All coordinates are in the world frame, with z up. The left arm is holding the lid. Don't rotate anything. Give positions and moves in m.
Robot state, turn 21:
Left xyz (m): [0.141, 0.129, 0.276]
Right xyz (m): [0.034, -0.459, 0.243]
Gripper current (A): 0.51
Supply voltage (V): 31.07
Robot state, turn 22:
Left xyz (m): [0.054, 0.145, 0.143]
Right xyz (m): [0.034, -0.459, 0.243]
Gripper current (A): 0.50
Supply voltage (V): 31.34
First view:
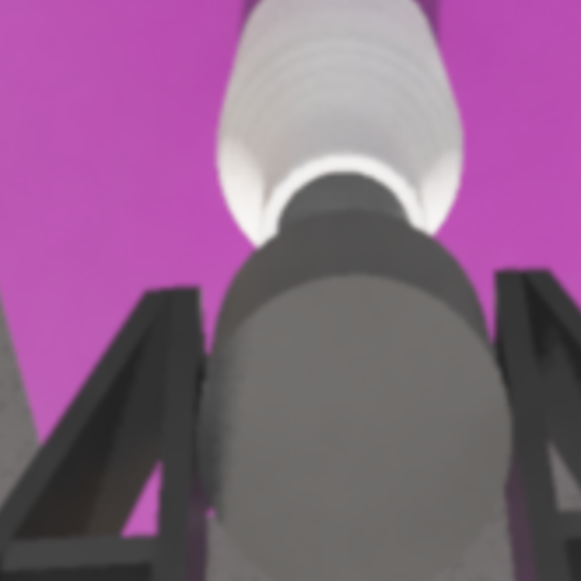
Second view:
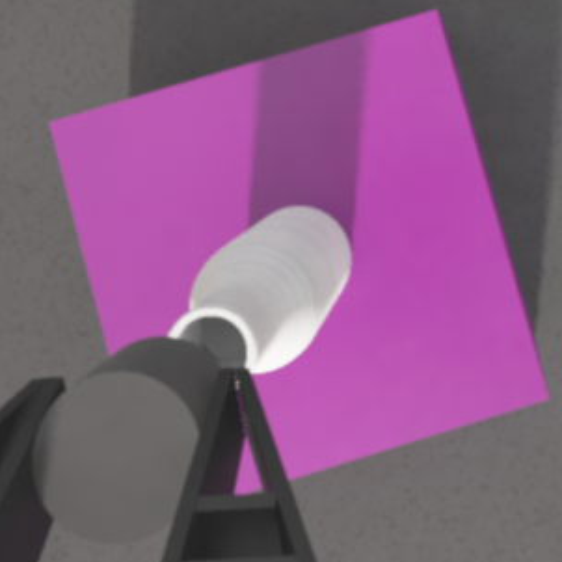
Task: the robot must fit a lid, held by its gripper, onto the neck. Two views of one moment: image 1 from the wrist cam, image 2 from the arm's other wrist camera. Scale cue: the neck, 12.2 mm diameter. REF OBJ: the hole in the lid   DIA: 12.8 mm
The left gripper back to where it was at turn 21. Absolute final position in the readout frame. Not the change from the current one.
[0.141, 0.129, 0.276]
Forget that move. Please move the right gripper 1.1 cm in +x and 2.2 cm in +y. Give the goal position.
[0.045, -0.437, 0.243]
